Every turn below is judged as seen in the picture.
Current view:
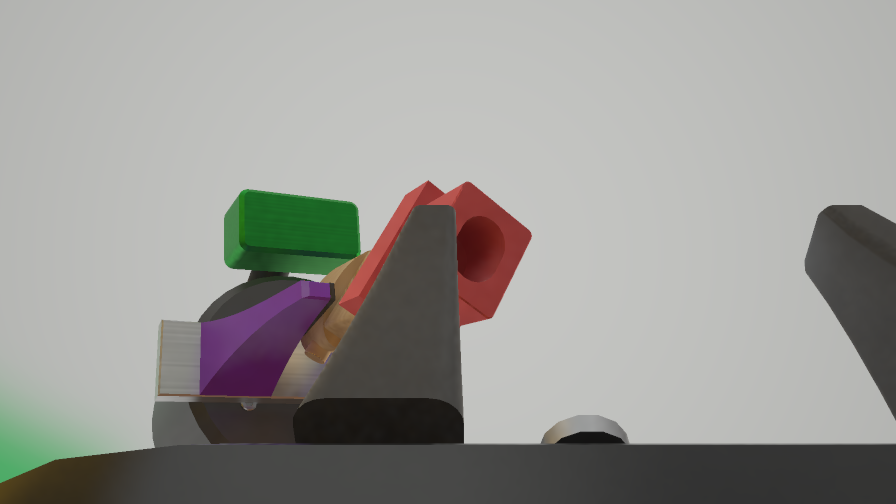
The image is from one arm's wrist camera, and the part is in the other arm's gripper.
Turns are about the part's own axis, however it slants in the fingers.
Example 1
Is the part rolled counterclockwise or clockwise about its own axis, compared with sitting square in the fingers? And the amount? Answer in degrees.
30° clockwise
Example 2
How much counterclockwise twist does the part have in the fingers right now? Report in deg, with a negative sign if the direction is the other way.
-30
